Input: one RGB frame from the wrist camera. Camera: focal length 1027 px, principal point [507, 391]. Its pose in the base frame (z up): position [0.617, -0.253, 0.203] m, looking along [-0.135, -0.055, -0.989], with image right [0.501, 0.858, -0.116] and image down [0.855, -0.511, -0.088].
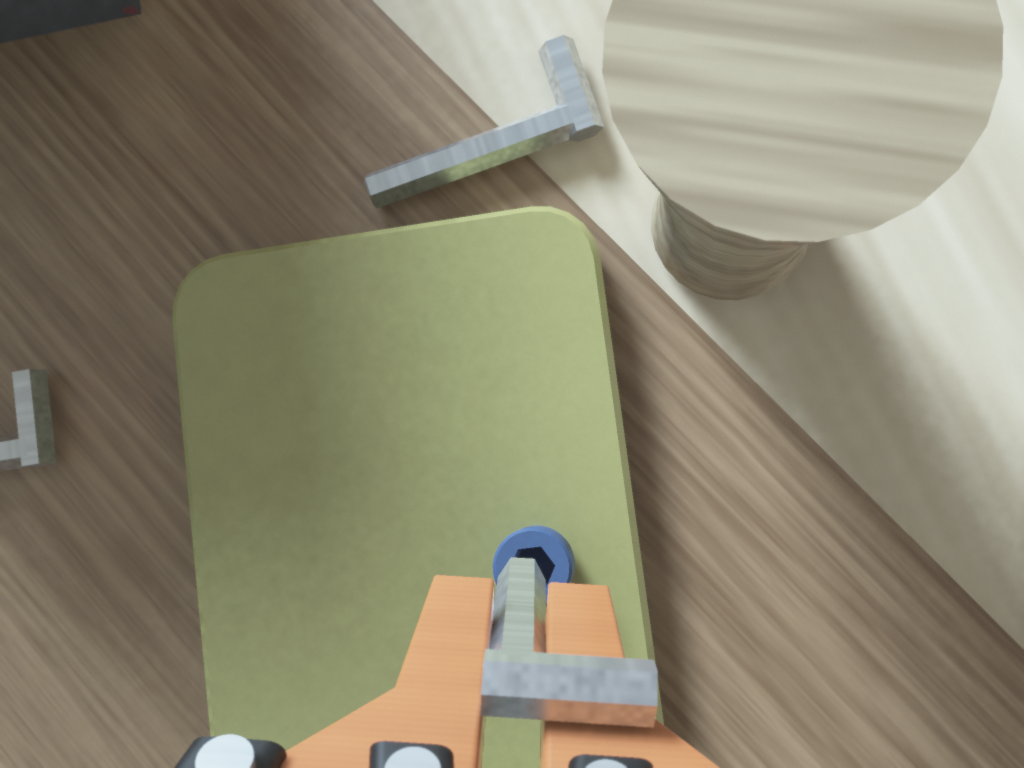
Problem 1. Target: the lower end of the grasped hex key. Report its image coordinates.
[521, 577]
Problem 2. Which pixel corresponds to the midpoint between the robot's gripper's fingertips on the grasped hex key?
[519, 620]
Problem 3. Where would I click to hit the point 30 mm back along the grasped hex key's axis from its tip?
[516, 665]
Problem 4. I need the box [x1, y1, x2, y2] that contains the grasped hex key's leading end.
[499, 556, 544, 598]
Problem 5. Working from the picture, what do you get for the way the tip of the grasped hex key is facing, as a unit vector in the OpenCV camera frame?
[0.03, -0.09, 1.00]
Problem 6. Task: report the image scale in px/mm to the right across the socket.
7.4
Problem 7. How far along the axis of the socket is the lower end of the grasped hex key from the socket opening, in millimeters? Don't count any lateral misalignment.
Unclear when looking along the axis: roughly 11 to 26 mm. A side view would settle it.
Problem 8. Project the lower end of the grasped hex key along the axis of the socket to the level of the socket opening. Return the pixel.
[532, 568]
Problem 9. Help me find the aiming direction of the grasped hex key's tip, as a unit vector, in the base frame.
[-0.20, 0.02, -0.98]
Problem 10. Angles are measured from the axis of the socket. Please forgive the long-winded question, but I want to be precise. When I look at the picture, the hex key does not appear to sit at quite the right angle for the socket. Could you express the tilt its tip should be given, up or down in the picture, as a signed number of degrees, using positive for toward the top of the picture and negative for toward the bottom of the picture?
-10°
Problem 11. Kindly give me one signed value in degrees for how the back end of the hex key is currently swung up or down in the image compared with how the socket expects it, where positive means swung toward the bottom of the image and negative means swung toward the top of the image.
+10°
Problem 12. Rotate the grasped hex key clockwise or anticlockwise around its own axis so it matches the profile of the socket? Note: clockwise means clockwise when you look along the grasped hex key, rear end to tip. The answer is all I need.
Anticlockwise
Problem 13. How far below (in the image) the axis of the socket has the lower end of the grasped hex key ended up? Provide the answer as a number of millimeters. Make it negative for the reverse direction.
0.0
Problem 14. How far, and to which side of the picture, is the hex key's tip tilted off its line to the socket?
5° to the left
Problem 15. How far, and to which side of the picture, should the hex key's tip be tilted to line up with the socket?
5° to the right
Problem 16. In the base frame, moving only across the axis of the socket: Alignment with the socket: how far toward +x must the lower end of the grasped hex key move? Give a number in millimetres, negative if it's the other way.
0.0
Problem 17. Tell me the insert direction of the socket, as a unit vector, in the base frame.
[0.00, 0.00, -1.00]
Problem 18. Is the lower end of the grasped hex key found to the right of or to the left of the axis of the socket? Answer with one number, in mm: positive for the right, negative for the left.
0.0
